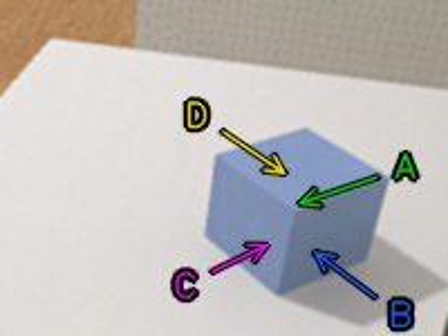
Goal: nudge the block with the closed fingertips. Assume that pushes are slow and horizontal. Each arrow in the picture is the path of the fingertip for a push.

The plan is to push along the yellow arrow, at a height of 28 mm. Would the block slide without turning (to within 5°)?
No.
